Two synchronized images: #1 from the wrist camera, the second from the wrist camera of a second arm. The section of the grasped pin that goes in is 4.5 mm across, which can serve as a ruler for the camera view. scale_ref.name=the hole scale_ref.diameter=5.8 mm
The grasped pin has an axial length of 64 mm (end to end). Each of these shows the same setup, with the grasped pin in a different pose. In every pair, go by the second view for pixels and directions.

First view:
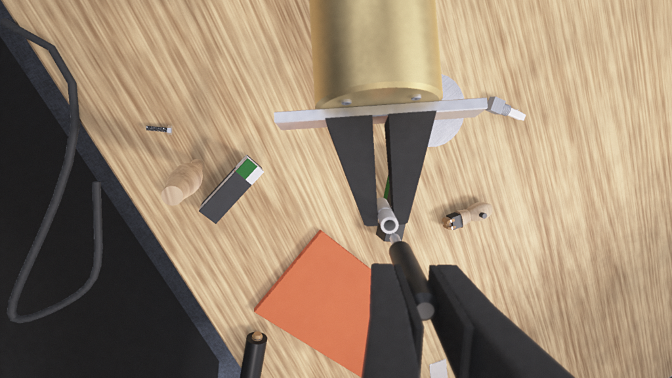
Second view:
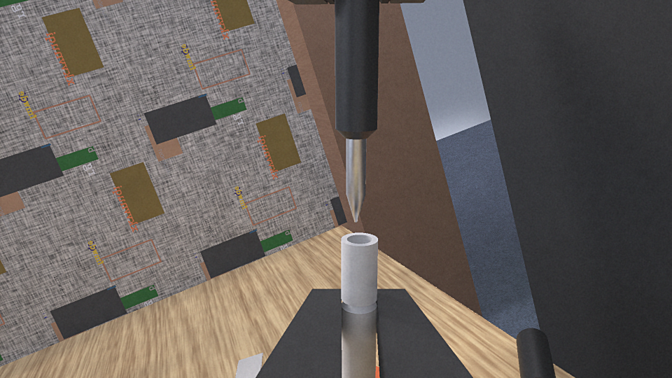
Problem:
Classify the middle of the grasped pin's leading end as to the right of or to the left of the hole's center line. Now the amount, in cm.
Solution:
left, 0.09 cm

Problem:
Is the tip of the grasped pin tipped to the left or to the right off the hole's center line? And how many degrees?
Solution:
0°

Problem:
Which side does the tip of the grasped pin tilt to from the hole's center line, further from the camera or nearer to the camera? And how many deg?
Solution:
0°

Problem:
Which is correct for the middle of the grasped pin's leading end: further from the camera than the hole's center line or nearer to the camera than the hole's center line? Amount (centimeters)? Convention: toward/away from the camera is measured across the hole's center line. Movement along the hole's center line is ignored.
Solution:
further, 0.28 cm
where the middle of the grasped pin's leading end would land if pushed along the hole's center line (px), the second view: (355, 234)
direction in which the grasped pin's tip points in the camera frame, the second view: [0.01, 0.96, 0.27]

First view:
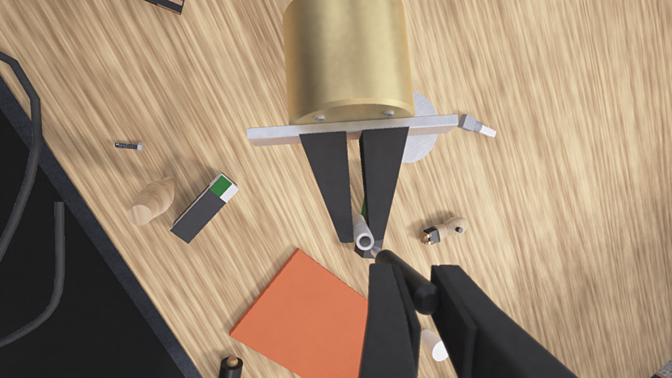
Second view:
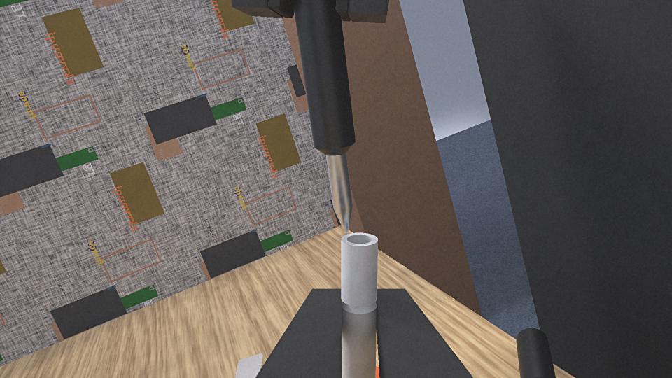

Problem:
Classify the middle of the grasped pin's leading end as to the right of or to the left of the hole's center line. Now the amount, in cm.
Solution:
left, 0.30 cm

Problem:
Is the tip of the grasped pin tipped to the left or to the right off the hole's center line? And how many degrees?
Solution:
right, 7°

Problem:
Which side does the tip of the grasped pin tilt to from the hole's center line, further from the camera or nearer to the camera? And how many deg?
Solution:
further, 5°

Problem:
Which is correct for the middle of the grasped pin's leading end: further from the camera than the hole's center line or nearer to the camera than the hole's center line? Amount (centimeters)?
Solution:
further, 0.29 cm
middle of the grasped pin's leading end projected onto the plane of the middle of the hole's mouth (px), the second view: (346, 234)
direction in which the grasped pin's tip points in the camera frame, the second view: [0.13, 0.93, 0.34]
